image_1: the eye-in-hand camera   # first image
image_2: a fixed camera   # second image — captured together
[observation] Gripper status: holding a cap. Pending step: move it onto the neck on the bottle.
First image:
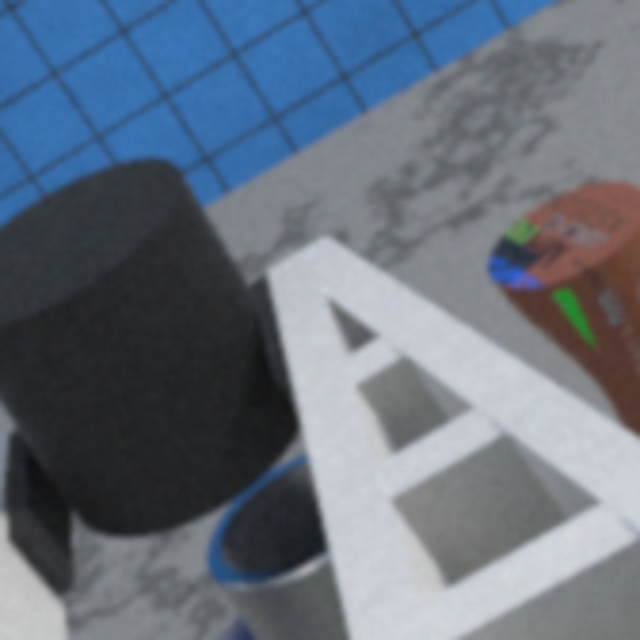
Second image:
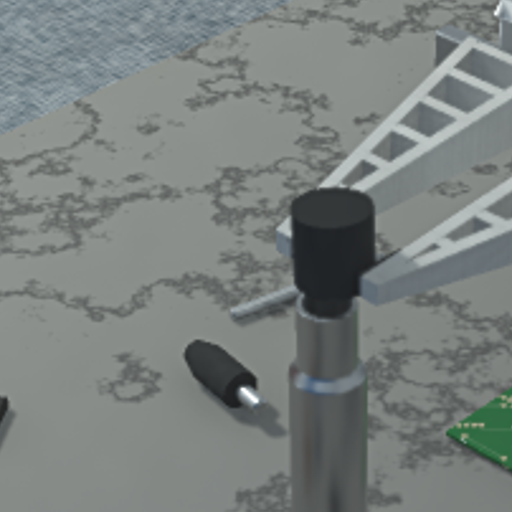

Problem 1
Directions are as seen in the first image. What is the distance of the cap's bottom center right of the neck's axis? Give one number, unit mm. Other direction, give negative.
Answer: -3

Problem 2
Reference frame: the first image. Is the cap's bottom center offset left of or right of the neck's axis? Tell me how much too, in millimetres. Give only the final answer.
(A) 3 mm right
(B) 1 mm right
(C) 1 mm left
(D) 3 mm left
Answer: D

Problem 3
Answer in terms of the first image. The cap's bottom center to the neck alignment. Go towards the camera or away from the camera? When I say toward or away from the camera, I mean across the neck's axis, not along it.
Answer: Towards

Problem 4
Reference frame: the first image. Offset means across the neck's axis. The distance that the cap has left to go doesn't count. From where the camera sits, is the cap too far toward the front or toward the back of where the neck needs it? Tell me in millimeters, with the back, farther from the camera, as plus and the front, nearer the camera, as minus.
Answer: +1 mm

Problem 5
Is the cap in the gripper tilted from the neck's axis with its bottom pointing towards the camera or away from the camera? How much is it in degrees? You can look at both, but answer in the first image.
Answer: Away, 1°

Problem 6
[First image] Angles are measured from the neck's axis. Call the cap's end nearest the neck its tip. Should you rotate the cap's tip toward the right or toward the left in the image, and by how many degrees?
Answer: Toward the right, 3°

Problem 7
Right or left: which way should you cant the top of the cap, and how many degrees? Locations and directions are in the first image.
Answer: Left, 3 degrees

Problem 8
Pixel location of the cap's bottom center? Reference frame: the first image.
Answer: (192, 450)

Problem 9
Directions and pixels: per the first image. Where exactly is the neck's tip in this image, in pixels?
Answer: (291, 514)

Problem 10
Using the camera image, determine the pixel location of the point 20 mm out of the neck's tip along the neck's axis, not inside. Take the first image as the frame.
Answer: (140, 298)

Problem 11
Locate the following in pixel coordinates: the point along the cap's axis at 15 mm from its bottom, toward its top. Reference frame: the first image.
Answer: (85, 281)

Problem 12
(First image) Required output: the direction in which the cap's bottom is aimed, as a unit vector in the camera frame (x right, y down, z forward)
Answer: [0.50, 0.77, 0.39]

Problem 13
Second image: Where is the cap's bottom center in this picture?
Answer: (335, 280)

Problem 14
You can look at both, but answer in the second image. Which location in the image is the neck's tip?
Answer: (326, 302)

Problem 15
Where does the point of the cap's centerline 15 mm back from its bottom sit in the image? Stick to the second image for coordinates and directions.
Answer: (332, 220)

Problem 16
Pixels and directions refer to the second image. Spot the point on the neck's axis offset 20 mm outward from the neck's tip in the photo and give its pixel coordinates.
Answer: (326, 226)

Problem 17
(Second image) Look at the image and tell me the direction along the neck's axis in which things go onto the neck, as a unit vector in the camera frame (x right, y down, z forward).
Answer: [0.04, 0.82, 0.57]

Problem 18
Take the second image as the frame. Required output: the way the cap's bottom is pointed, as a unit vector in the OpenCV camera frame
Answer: [0.07, 0.84, 0.54]

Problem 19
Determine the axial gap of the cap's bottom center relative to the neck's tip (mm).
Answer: 8 mm

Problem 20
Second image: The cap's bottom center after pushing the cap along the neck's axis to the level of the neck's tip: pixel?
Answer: (335, 309)

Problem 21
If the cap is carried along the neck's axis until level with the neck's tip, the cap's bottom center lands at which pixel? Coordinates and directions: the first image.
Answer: (249, 531)

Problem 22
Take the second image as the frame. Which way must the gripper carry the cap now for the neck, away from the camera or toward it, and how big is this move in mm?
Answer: Away from the camera, 3 mm.

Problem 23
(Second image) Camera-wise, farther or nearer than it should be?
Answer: Nearer
